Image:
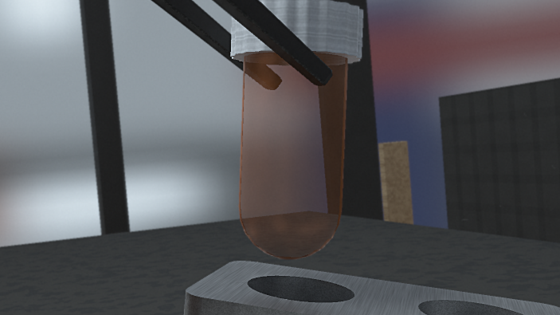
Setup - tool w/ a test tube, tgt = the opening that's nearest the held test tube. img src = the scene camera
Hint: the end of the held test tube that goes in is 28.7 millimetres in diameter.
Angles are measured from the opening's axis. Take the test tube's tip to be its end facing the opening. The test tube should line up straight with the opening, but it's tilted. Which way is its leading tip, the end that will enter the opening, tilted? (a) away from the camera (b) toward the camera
b
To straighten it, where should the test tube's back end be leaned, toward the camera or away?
It should be leaned toward the camera.
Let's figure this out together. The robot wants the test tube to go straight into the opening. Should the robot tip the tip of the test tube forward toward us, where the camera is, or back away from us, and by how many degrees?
Back away from us, 3 degrees.
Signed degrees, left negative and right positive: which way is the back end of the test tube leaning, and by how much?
-3°
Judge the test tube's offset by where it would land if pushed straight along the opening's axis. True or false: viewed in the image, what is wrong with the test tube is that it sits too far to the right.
False
